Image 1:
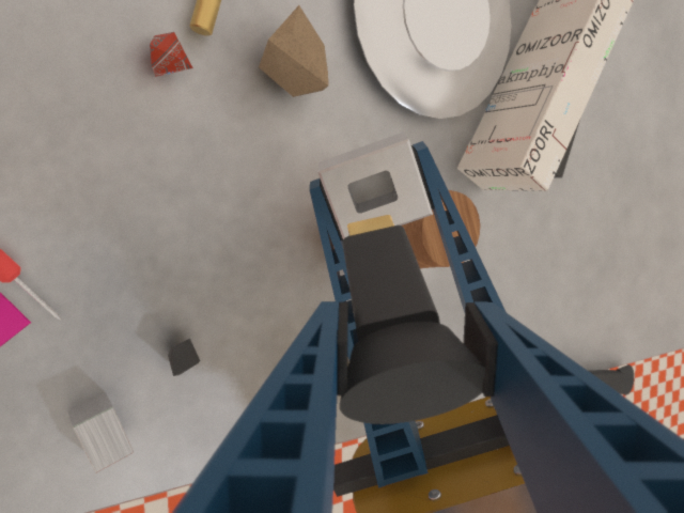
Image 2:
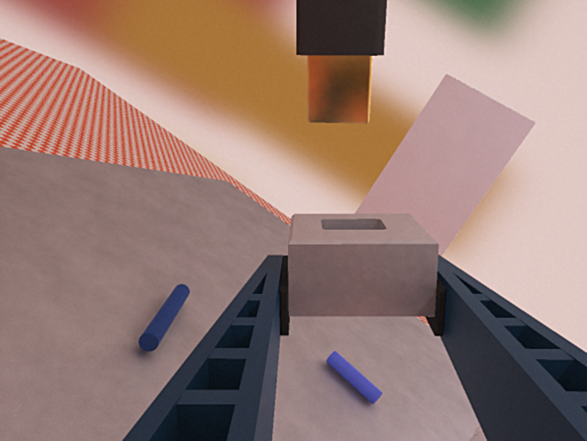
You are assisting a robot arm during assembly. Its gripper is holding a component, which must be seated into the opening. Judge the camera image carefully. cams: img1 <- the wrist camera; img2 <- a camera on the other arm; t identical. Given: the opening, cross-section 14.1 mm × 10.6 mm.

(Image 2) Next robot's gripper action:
Swing the component's back end 8 degrees to the far side, pivoting on its tip. Roll it 7 degrees counterclockwise, as seen from its back end. Move the component 3.3 mm right and 5.3 mm to the far side. Then slide it straight in.
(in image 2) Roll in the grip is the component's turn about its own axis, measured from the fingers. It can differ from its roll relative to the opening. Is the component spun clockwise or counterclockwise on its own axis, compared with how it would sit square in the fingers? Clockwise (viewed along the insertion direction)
Counterclockwise
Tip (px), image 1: (371, 232)
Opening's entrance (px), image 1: (372, 192)
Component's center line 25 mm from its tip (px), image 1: (382, 274)
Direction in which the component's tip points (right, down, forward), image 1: [-0.07, -0.45, 0.89]
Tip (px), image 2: (339, 119)
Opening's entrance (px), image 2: (352, 224)
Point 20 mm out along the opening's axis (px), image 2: (354, 134)
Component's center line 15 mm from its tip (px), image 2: (341, 42)
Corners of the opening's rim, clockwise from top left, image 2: (320, 219), (380, 218), (387, 229), (322, 229)
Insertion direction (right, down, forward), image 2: [0.01, 0.97, 0.23]
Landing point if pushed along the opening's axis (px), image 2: (337, 229)
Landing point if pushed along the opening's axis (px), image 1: (367, 210)
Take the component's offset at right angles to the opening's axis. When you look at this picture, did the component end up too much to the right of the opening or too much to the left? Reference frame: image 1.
left
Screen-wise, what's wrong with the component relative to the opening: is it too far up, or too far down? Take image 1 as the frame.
It's too far down on the screen.
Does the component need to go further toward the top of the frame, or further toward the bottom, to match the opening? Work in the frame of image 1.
Further toward the top
